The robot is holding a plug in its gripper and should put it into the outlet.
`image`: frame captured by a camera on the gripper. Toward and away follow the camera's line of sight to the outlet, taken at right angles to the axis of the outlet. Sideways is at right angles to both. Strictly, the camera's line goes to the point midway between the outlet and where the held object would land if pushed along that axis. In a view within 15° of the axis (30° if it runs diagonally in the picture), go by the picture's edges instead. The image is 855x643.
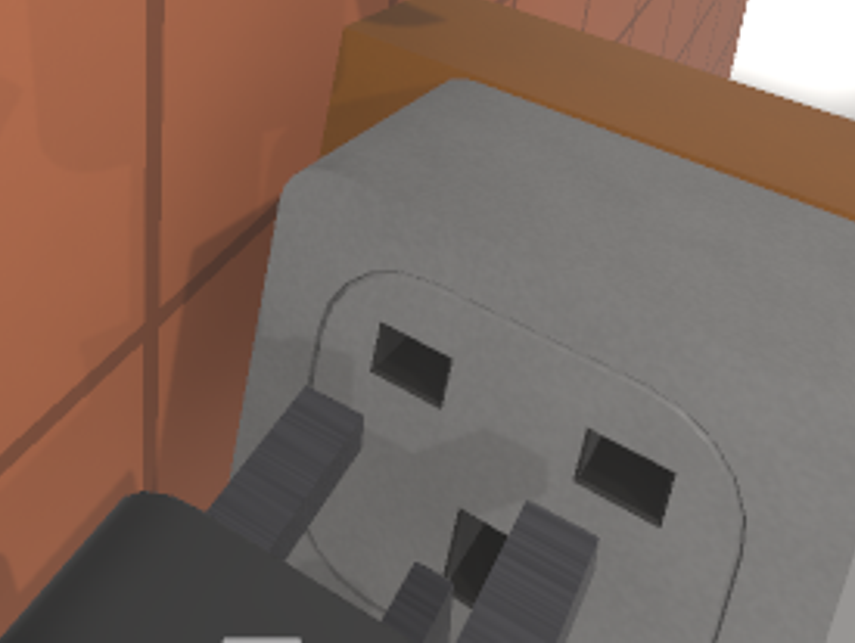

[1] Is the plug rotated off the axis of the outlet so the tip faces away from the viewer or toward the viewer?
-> Toward
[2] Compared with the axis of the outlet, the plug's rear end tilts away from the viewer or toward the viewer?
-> Away
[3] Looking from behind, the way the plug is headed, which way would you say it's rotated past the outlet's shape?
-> Counterclockwise.
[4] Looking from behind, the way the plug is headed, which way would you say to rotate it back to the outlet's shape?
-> Clockwise.
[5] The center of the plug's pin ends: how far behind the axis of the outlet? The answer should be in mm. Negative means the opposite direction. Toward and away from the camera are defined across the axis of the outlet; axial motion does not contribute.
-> 0
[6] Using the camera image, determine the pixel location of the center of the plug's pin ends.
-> (438,542)
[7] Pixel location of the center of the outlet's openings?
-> (491,501)
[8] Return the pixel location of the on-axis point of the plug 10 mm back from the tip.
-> (385,636)
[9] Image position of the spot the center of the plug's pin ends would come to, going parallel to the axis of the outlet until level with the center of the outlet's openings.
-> (475,486)
